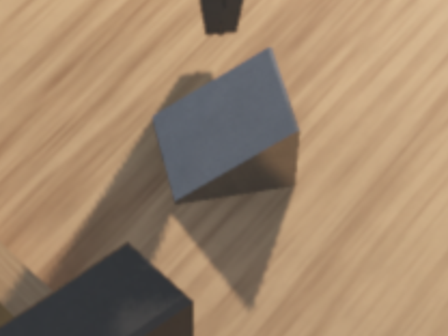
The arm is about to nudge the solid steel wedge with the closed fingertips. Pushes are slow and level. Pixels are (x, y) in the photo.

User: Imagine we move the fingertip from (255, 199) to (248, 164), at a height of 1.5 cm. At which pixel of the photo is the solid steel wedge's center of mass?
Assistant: (240, 131)

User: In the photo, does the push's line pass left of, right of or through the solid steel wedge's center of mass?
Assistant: Through it

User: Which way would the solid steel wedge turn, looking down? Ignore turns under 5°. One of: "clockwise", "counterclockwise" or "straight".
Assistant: straight
